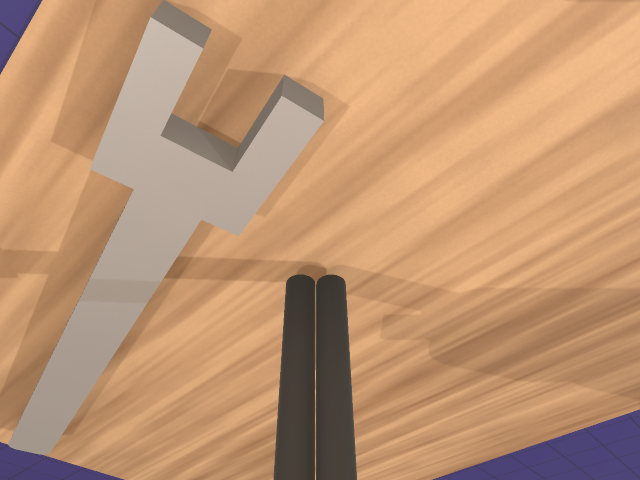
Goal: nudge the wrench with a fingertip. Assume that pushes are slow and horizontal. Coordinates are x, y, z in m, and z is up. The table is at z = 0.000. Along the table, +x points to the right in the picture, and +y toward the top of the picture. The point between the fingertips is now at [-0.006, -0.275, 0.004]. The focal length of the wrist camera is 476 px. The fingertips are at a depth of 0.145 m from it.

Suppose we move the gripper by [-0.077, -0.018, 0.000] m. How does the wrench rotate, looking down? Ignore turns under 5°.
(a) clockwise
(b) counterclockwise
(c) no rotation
c

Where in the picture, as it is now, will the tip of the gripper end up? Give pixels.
[82, 320]
